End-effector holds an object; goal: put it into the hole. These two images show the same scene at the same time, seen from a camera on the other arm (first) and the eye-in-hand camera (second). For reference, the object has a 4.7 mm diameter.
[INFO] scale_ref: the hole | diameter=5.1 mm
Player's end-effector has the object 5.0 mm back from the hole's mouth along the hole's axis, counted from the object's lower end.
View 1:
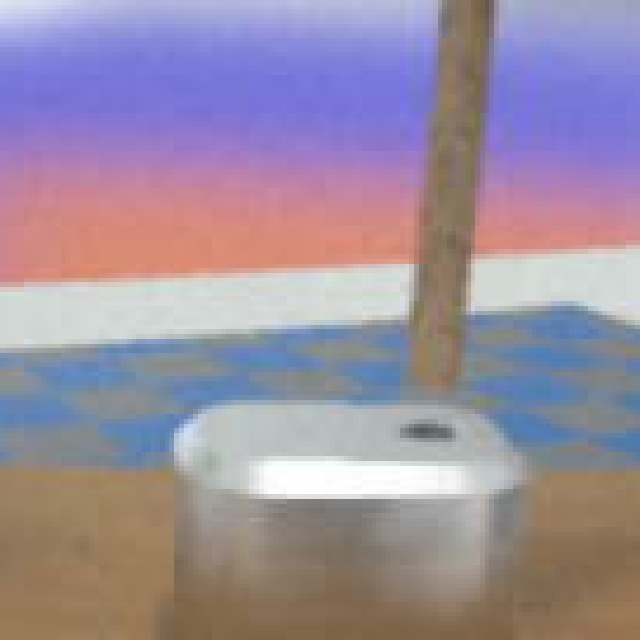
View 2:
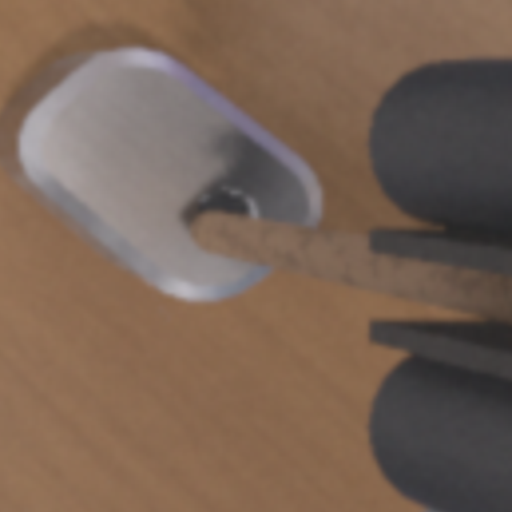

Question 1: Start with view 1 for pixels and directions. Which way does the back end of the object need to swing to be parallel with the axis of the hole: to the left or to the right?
Left
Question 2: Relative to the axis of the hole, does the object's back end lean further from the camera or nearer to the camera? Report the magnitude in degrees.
Further, 6°
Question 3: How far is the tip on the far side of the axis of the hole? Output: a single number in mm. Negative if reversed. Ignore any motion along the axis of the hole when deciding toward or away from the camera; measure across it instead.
-3.2
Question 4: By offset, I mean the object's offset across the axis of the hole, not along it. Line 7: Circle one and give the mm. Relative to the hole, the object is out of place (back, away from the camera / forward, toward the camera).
Forward, toward the camera, 3.2 mm
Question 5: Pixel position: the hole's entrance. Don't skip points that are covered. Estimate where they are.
(428, 430)
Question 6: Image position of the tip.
(430, 385)
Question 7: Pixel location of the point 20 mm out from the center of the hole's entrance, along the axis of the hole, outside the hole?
(443, 203)
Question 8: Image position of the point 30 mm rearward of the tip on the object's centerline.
(465, 29)
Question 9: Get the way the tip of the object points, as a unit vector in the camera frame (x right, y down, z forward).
[-0.10, 1.00, 0.01]
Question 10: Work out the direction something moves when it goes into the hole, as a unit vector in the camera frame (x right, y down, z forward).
[-0.06, 0.99, 0.12]
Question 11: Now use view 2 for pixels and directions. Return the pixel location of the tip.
(215, 233)
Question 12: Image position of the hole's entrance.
(226, 213)
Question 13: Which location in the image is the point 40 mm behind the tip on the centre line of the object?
(493, 287)
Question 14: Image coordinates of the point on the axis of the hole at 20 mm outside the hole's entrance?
(308, 237)
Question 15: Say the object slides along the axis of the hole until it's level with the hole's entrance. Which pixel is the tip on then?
(198, 227)
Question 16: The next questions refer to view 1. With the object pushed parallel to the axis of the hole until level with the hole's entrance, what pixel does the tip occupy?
(426, 441)
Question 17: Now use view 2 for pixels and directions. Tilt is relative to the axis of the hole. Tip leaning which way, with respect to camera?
Toward the camera.
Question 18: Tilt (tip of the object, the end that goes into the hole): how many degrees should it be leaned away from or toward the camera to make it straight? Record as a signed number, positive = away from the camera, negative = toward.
5°
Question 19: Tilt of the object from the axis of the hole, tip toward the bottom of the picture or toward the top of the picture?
Down
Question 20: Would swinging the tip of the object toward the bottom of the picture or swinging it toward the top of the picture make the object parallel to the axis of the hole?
Up
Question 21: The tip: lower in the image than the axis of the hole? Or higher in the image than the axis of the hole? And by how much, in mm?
Lower, 2.5 mm
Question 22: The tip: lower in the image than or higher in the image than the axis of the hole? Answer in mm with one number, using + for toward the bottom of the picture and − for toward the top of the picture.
2.5
